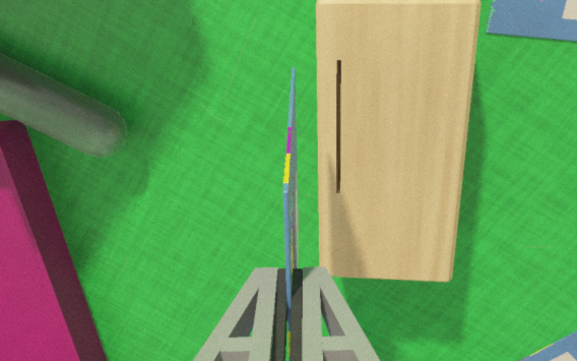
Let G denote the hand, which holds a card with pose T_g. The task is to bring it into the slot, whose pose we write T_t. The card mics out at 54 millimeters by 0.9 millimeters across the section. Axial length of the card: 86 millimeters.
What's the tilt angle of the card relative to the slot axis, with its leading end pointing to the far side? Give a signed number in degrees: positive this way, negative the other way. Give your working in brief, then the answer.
If it were straight, the card would be seen about 27° from end-on
It's seen about 23° from end-on
Its rear end leans 27 - 23 = 4° to the near side, so its leading end points to the far side
Answer: +4
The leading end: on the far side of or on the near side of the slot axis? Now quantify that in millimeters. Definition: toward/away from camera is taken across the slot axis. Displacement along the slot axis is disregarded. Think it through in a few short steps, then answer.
Leading end at (295, 146), slot at (338, 129)
Gap along the axis ≈ 27.6 mm
Pushed straight in, it lands at (303, 114)
Its miss has a component of 9.3 px to the near side
Scale that way ≈ 2.44 px/mm
Offset = 9.3 / 2.44 = 3.8 mm
Answer: 3.8 mm to the near side
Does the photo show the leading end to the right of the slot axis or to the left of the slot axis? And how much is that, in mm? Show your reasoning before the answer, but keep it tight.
Leading end at (295, 146), slot at (338, 129)
Gap along the axis ≈ 27.6 mm
Pushed straight in, it lands at (303, 114)
Its miss has a component of 37.1 px left
Scale that way ≈ 2.67 px/mm
Offset = 37.1 / 2.67 = 13.9 mm
Answer: 13.9 mm left
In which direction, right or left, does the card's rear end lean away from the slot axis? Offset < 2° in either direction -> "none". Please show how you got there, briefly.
Leading end at (295, 146)
50 mm back along its center line: (292, 222)
If it were straight, that would be at (273, 232)
The difference has a component of 17.0 px right
At about 3.91 px/mm, that's 17.0 / 3.91 = 4.3 mm
Its rear end leans asin(4.3 / 50) = 5° that way, so its leading end points left
Answer: Right
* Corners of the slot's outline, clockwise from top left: (336, 61), (341, 61), (340, 191), (336, 191)
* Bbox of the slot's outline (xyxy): [336, 61, 341, 191]
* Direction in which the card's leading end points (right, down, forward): [0.01, -0.37, 0.93]
